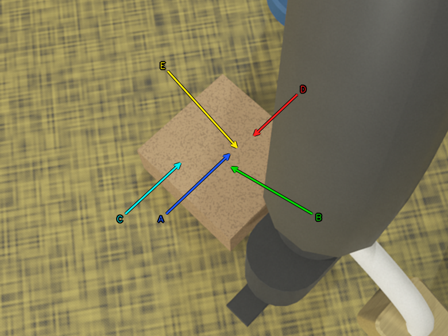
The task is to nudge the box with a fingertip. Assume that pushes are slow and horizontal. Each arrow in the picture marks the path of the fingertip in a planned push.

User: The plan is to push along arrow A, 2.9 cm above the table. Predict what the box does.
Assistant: It slides along with almost no turn.
